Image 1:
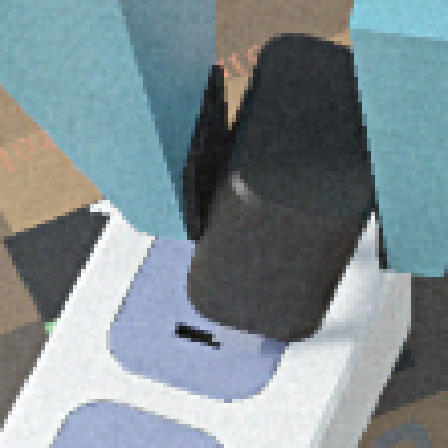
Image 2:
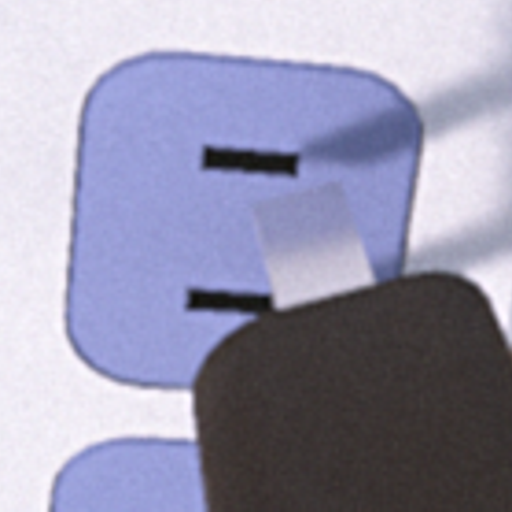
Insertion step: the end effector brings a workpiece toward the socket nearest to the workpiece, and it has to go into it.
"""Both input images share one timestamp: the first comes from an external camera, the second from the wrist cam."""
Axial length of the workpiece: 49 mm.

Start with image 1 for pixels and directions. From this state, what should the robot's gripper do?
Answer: Swing the workpiece's rear end 14° left and 7° away from the camera, pivoting on its tip. Roll it 10° clockwise, as seen from its rear end. Shift the workpiece 3.8 mm left and 2.8 mm away from the camera. Then slide it straight in.
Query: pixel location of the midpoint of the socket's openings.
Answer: (216, 299)
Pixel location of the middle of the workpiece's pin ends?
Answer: (244, 304)
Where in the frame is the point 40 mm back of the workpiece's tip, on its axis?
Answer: (303, 162)
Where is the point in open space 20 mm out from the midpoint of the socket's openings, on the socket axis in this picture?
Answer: (206, 218)
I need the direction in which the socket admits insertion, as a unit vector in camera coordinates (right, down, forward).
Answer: [0.05, 0.48, 0.87]
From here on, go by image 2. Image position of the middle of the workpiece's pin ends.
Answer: (302, 266)
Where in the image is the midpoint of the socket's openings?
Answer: (241, 233)
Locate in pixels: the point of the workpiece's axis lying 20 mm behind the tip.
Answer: (366, 494)
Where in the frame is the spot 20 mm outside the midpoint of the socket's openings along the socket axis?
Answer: (207, 460)
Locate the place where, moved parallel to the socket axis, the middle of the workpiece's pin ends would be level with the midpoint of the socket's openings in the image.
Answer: (304, 245)
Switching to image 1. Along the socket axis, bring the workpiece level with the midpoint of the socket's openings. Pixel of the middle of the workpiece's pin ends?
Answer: (245, 312)
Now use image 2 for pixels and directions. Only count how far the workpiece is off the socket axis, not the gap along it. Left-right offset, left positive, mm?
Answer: -4.7 mm
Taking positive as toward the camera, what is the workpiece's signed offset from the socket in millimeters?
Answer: -0.7 mm
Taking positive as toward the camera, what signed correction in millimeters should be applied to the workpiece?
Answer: +0.7 mm
